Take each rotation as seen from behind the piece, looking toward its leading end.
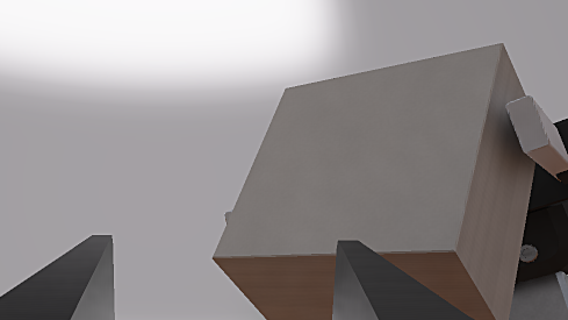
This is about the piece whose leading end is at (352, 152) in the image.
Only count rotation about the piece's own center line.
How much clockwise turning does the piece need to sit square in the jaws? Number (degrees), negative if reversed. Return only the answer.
+18

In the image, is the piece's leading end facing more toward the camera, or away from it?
toward
